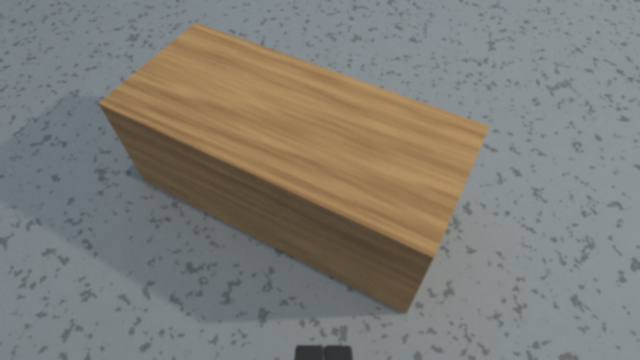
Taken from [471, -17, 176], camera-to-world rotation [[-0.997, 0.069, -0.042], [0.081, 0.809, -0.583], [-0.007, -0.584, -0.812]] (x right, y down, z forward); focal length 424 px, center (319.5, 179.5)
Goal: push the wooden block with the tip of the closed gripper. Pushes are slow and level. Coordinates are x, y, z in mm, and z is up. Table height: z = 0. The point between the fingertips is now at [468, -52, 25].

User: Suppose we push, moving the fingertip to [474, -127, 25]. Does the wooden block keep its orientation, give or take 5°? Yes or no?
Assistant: No
